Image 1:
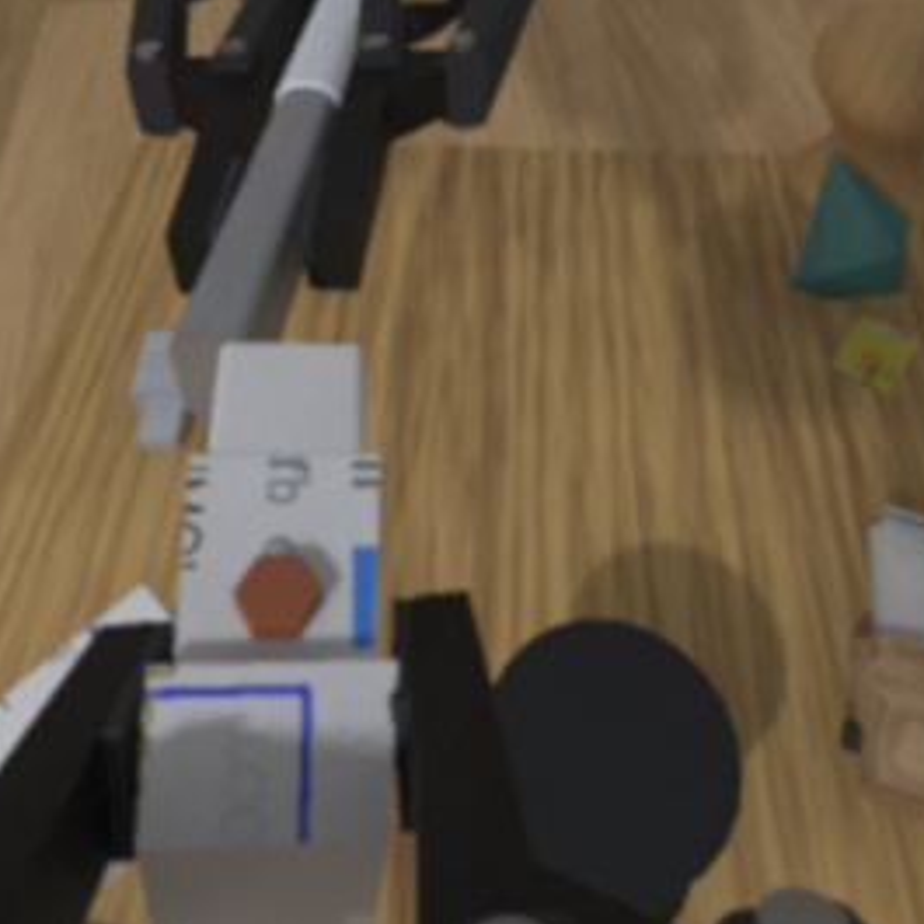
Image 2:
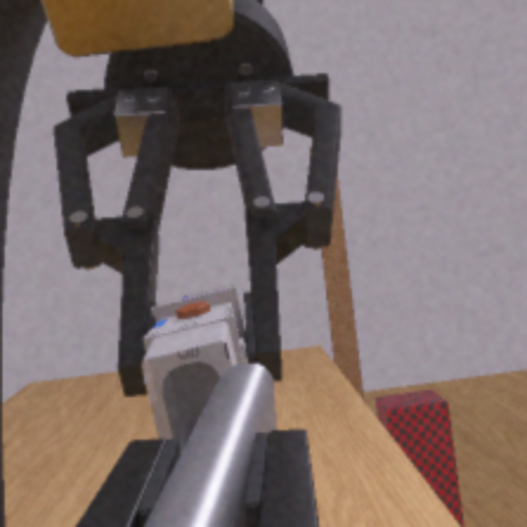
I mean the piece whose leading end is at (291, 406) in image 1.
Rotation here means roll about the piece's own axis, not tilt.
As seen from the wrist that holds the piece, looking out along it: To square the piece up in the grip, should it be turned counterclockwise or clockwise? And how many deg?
Counterclockwise, 8°
